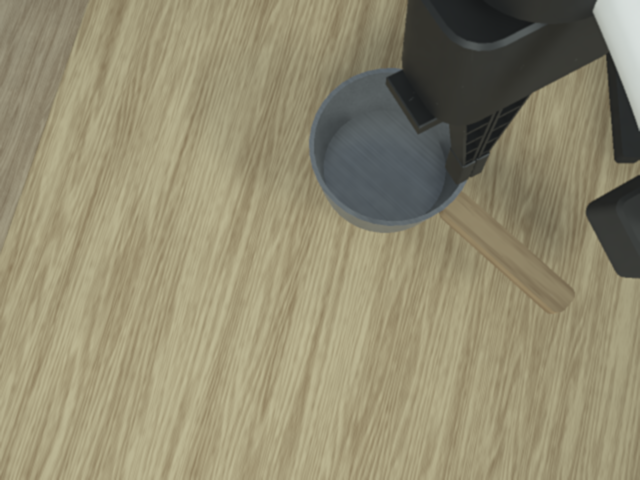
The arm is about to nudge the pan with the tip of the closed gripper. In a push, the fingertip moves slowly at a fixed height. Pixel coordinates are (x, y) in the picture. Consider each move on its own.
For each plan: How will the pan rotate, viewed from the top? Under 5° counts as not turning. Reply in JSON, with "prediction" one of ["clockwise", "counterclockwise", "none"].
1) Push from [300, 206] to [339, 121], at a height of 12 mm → {"prediction": "clockwise"}
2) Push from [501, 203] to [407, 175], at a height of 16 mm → {"prediction": "none"}
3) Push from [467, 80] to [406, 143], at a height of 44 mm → {"prediction": "none"}
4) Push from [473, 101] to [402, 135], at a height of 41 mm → {"prediction": "counterclockwise"}
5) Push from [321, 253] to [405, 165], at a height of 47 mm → {"prediction": "counterclockwise"}
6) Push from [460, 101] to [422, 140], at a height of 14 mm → {"prediction": "none"}
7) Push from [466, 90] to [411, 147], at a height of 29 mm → {"prediction": "none"}
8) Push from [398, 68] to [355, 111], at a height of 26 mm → {"prediction": "counterclockwise"}
